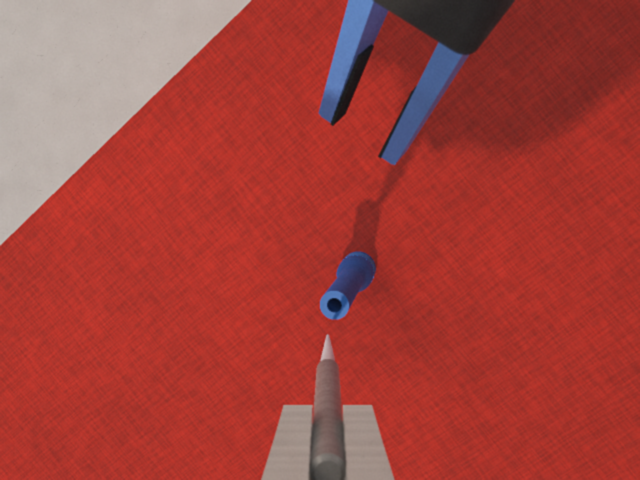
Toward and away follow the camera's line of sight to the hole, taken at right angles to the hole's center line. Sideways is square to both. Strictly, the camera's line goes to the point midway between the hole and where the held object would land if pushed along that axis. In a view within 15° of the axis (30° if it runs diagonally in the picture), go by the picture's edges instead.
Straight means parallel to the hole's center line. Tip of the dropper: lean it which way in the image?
Right
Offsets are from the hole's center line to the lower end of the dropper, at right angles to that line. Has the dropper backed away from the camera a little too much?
Yes
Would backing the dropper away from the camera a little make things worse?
Yes
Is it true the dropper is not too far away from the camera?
No
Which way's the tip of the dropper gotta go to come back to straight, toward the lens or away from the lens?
Toward
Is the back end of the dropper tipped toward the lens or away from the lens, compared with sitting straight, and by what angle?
Toward the lens, 9°
